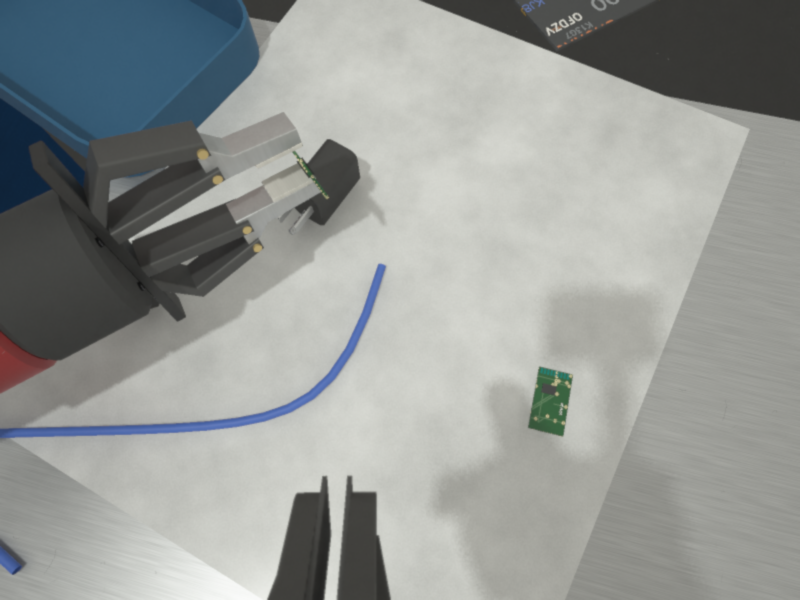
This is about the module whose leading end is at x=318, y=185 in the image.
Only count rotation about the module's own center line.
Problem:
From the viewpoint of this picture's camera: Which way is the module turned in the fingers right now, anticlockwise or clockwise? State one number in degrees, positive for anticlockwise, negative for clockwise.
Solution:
12
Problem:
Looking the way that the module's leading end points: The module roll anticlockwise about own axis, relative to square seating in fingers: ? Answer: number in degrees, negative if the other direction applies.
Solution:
-12
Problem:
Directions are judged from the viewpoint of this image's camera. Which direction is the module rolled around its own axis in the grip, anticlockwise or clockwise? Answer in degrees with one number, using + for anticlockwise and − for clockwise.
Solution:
12
